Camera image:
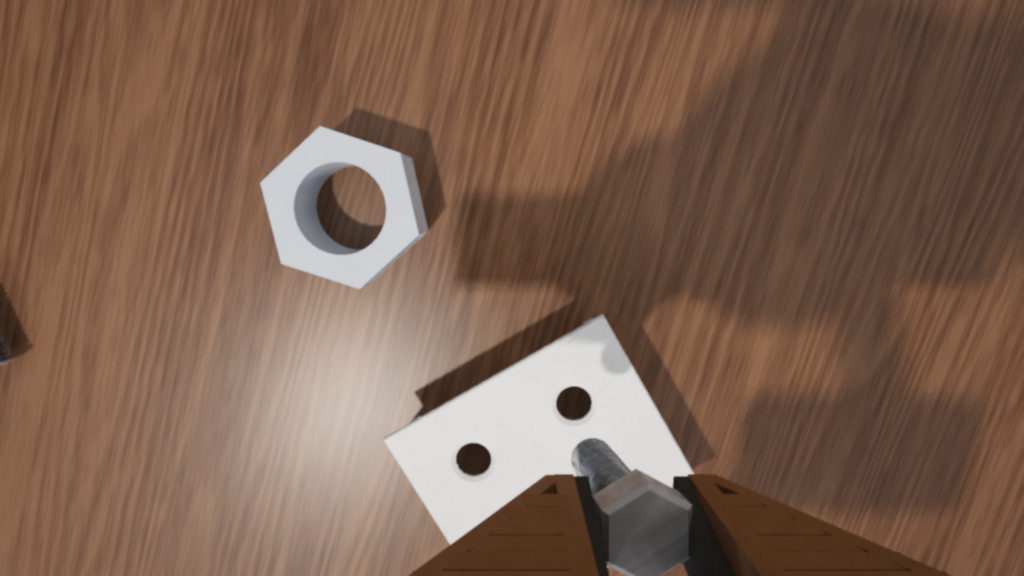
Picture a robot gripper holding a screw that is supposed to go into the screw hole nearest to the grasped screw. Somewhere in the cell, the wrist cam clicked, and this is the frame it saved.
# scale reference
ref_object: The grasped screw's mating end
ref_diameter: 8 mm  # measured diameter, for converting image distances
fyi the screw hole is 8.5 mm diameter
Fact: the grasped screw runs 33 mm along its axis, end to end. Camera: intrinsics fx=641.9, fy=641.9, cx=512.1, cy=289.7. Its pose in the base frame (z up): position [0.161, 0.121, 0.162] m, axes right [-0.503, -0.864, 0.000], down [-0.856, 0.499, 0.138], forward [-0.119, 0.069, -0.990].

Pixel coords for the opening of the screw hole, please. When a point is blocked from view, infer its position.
(574, 404)

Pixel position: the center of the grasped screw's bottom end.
(591, 458)

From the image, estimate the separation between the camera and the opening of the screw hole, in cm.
15.1 cm

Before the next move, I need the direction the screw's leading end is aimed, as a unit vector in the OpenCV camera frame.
[-0.11, -0.06, 0.99]

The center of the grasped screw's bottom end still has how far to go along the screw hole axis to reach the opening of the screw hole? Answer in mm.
31.3 mm

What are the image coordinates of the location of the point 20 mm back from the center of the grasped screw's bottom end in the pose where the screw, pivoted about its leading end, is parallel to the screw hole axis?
(607, 510)

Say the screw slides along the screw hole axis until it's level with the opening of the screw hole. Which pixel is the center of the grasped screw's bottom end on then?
(574, 404)

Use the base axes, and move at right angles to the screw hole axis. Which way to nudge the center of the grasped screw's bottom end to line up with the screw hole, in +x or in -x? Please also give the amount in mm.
0.0 mm

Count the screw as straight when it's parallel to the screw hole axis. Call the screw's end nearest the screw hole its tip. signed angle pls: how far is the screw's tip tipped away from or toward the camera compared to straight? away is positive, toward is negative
+2°

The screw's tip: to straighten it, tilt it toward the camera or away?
Toward, by 2°.

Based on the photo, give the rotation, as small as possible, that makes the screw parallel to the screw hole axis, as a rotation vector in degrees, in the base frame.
[-8, -1, 0]

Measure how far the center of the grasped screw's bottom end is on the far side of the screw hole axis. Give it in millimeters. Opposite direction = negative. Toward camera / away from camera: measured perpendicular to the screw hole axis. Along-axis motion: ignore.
0.0

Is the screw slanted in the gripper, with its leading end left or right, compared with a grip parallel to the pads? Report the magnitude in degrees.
6° left

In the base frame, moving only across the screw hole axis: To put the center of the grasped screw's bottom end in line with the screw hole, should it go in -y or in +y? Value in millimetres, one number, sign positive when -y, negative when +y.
-0.1

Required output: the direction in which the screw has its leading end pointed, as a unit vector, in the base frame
[-0.01, 0.14, -0.99]

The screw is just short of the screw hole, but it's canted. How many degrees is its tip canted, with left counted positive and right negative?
+8°

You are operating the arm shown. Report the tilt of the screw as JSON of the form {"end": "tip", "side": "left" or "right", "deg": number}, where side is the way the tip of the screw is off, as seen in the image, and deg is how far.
{"end": "tip", "side": "left", "deg": 8}
